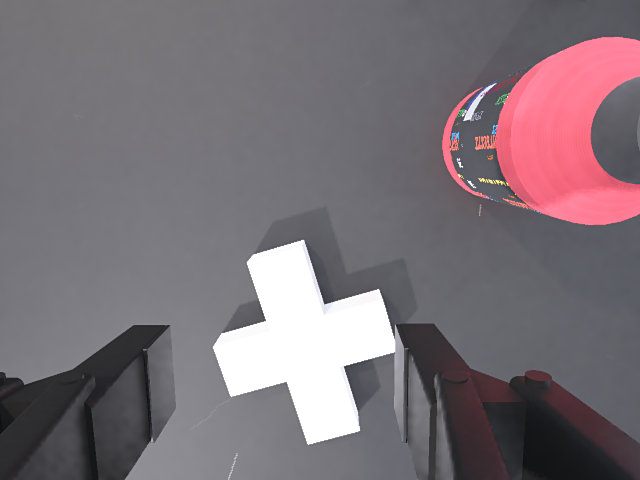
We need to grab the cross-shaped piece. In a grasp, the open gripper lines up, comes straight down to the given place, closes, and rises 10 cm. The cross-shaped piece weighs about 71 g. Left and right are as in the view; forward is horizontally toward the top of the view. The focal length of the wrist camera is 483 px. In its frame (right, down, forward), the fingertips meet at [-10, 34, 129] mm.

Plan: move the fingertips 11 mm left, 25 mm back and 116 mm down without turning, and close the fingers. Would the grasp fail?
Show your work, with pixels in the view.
Open fingertips: [228, 316] and [343, 315]
Their height above the table: 7 mm
Way in: a finger hits the cross-shaped piece at [344, 309].
Answer: Yes.
